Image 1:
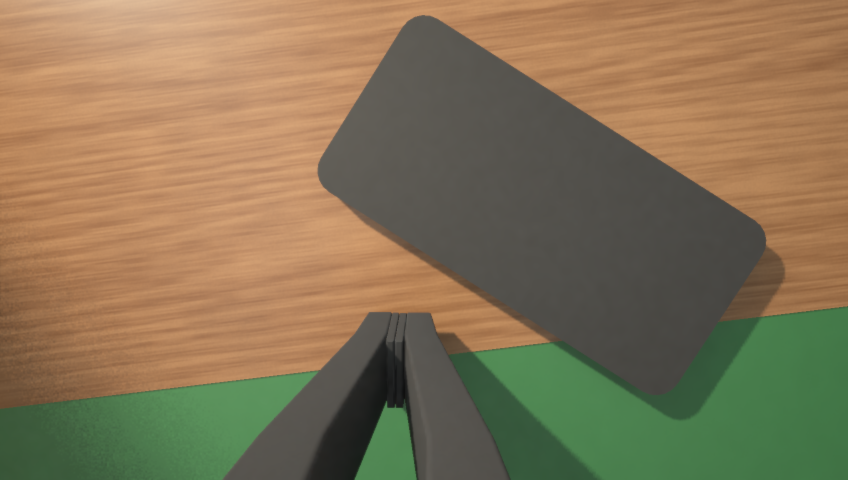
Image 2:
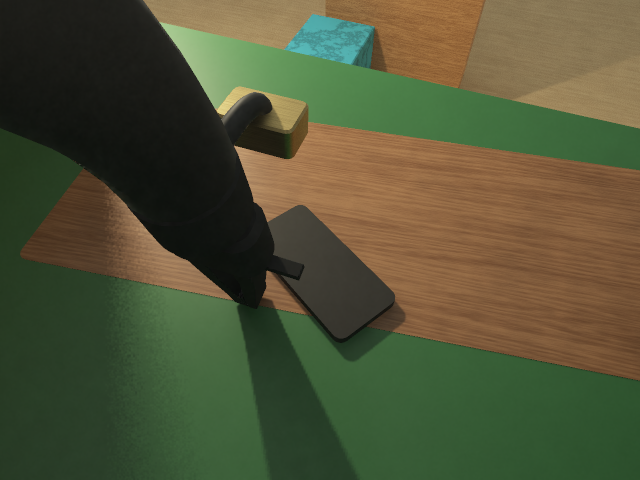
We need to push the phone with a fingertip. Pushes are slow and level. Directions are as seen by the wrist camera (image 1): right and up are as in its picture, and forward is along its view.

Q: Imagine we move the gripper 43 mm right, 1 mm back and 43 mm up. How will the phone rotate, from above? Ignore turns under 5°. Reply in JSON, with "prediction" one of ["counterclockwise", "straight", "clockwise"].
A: {"prediction": "straight"}

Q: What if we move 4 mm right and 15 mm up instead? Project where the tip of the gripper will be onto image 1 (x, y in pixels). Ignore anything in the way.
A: (410, 300)

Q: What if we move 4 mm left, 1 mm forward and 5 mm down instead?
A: (388, 356)
